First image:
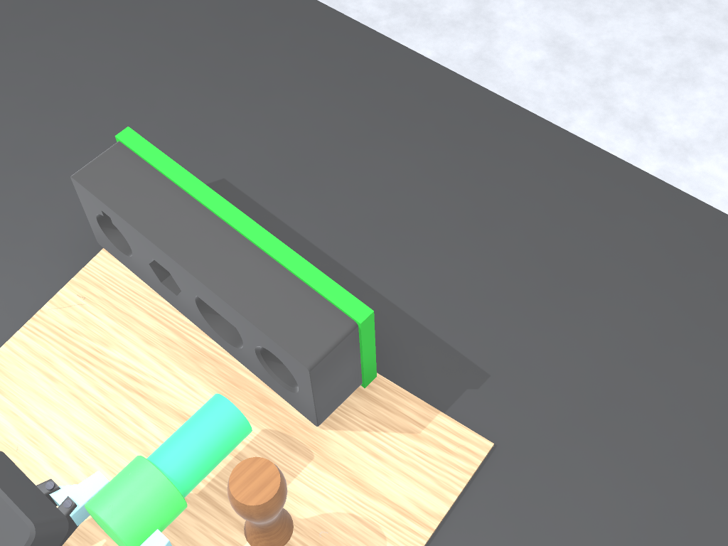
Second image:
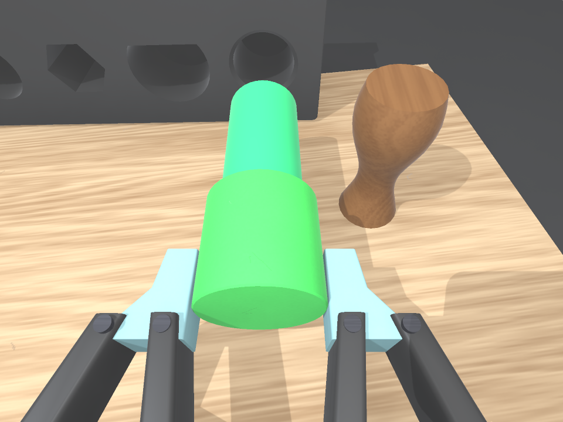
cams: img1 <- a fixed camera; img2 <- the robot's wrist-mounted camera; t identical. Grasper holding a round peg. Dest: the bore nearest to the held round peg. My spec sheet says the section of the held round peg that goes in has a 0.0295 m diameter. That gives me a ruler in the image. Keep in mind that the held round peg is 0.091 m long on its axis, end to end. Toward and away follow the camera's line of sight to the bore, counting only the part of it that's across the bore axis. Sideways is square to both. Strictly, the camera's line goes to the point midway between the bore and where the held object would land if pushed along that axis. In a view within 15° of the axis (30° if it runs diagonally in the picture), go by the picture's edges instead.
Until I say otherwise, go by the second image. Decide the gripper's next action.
Move the round peg 1 mm left. Then slide it straight in.
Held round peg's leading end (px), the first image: (233, 413)
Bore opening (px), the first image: (276, 369)
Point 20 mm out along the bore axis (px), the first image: (251, 393)
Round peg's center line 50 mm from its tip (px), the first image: (167, 476)
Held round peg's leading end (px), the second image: (263, 110)
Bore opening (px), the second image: (263, 65)
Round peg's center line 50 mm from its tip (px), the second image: (262, 198)
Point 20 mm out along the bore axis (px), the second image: (262, 89)
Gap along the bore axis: 35 mm
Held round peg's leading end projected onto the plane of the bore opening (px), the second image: (266, 66)
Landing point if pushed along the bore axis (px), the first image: (278, 371)
